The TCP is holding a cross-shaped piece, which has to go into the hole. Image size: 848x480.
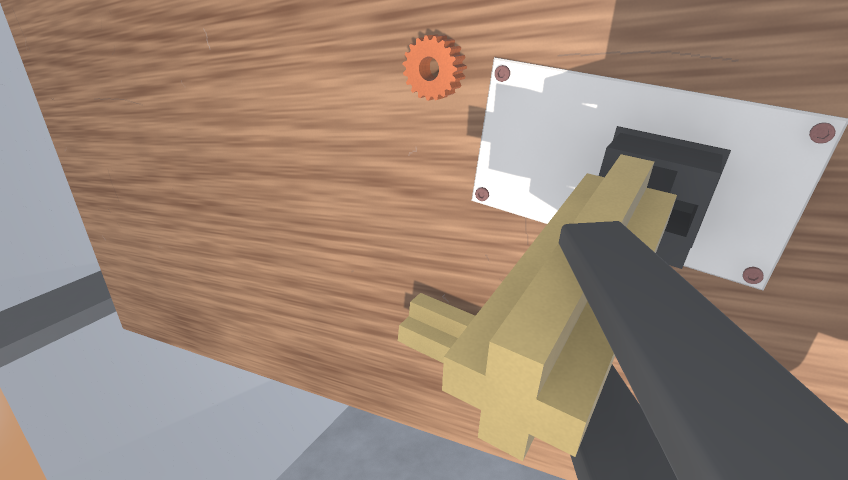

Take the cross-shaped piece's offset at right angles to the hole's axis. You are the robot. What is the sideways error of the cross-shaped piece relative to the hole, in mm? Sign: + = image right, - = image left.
-7 mm
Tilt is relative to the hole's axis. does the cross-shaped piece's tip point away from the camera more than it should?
no
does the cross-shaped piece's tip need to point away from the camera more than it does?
yes
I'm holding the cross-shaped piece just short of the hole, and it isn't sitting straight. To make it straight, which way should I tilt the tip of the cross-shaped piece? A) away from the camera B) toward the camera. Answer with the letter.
A
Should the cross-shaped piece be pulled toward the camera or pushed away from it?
pushed
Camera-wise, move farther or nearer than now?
Farther
